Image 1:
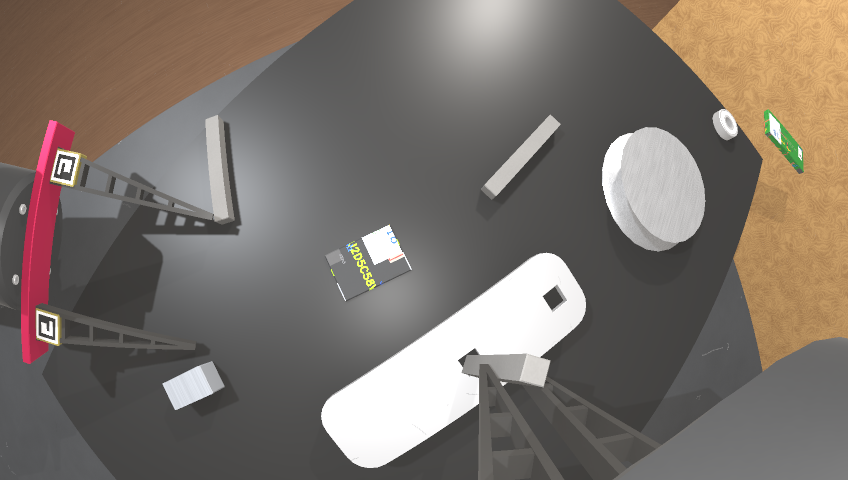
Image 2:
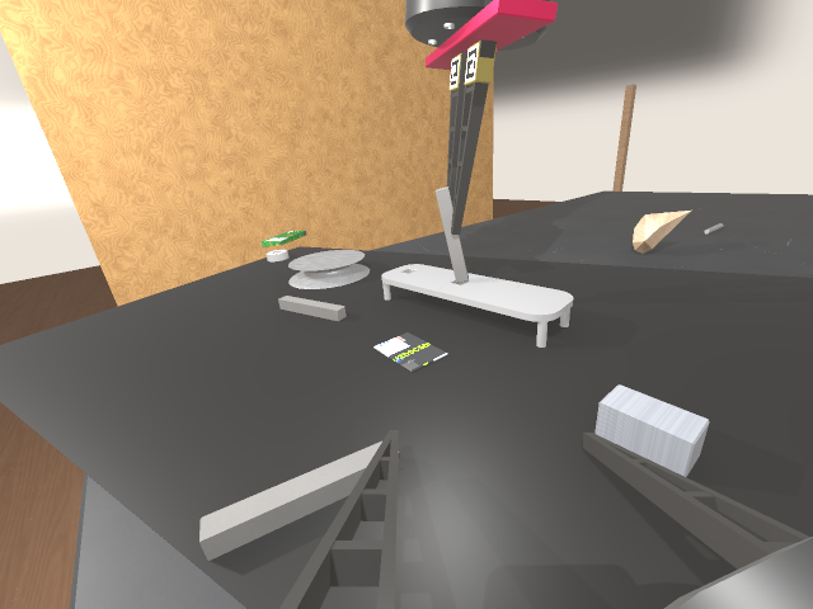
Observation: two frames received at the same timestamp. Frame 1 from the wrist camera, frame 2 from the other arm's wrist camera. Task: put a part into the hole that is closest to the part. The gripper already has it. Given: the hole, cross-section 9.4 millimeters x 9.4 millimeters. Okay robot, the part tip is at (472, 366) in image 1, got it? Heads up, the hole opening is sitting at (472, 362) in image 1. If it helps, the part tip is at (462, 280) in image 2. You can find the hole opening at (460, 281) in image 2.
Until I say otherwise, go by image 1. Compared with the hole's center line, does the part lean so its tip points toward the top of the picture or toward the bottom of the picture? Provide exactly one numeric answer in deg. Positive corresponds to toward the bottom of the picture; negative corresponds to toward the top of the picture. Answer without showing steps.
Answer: 9
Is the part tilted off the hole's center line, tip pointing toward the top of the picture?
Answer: no
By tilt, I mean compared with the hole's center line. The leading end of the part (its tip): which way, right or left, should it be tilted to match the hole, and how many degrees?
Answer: Right, 5°
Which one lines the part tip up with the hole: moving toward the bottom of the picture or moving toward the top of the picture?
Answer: up
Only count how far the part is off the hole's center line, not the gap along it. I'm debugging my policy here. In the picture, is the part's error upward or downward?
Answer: Downward
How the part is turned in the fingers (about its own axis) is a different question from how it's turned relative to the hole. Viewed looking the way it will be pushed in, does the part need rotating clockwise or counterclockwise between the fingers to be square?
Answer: counterclockwise
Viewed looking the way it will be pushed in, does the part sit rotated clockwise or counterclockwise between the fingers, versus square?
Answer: clockwise
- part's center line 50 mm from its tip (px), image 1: (519, 369)
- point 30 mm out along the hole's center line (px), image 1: (490, 376)
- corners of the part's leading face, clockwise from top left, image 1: (466, 355), (483, 360), (478, 377), (461, 372)
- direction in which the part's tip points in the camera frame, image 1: [-0.17, 0.30, 0.94]
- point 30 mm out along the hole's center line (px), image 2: (458, 237)
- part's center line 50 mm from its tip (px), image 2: (446, 206)
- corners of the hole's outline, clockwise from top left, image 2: (450, 282), (458, 278), (469, 280), (461, 285)
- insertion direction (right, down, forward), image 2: [0.08, 0.92, 0.38]
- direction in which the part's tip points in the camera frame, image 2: [0.26, 0.91, 0.32]
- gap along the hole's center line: 0.9 mm
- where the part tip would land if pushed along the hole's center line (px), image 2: (462, 281)
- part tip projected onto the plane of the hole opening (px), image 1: (471, 366)
